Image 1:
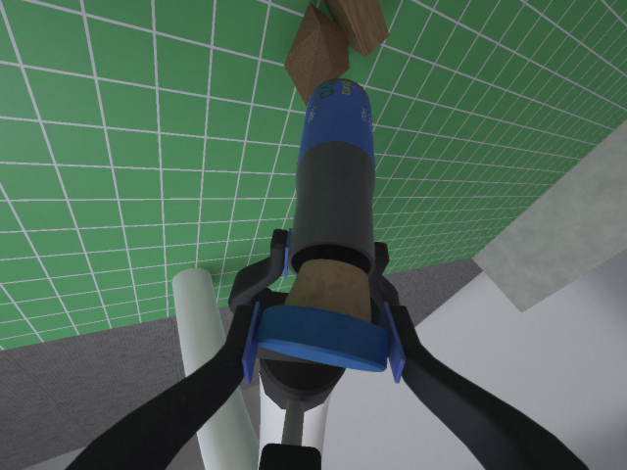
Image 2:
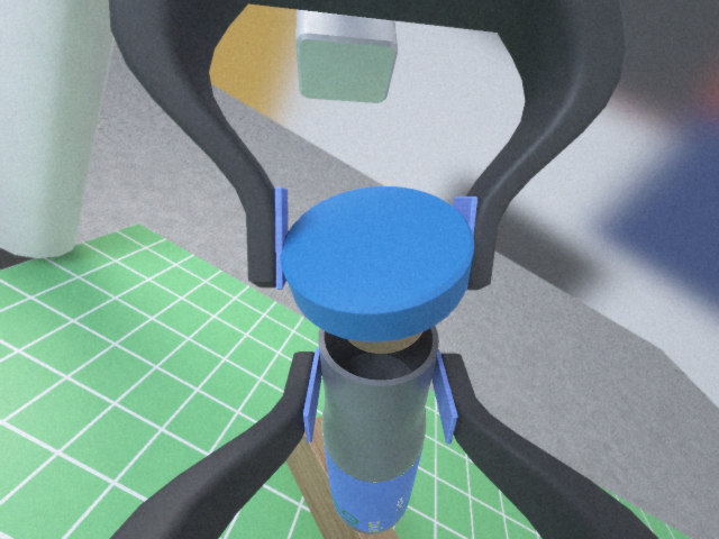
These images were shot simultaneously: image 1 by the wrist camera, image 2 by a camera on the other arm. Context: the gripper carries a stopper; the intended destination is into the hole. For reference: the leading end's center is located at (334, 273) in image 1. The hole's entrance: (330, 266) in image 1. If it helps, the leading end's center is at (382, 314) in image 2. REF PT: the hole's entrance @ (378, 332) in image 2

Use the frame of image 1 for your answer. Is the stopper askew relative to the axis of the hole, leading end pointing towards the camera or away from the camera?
Towards
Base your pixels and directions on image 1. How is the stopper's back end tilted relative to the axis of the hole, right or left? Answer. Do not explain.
Left
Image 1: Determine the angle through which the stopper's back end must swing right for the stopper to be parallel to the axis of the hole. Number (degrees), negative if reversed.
7
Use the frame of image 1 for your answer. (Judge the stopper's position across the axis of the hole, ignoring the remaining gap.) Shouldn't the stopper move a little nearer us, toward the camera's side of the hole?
No
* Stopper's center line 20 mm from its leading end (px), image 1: (325, 323)
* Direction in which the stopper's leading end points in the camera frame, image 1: [0.20, -0.86, 0.46]
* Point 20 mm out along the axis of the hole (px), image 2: (380, 283)
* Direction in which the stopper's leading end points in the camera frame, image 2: [0.10, 0.71, 0.70]
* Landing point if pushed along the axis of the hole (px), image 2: (381, 325)
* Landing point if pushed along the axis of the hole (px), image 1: (334, 263)
